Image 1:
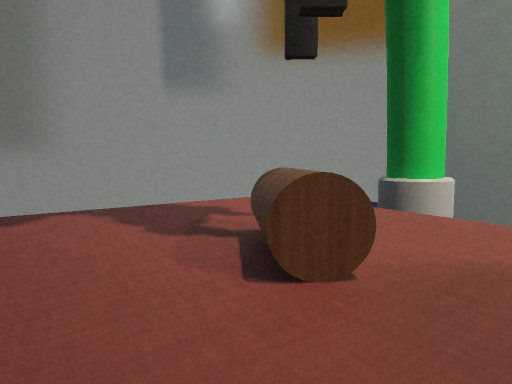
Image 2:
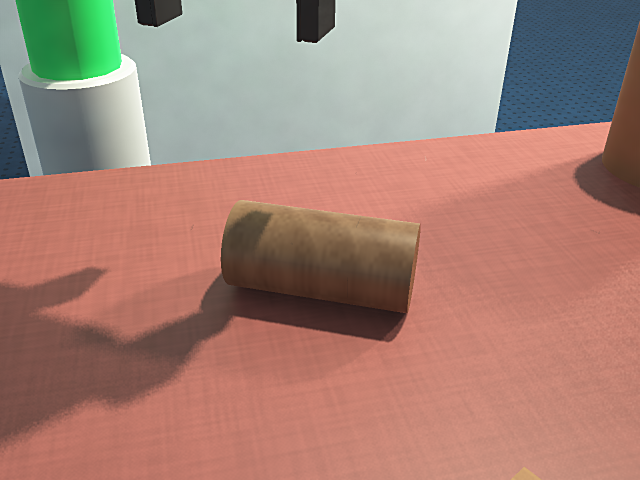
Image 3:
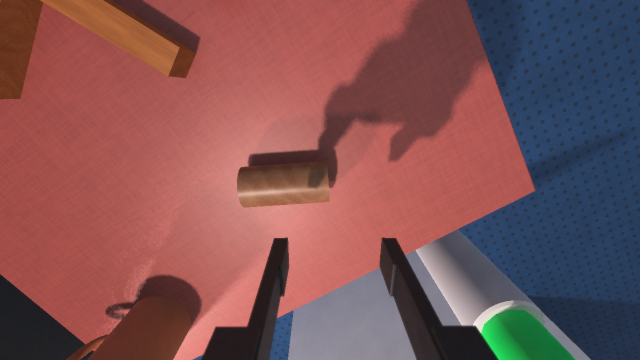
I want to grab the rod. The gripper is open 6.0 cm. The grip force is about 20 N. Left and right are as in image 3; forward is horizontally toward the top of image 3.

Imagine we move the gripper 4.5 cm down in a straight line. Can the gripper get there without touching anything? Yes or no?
Yes
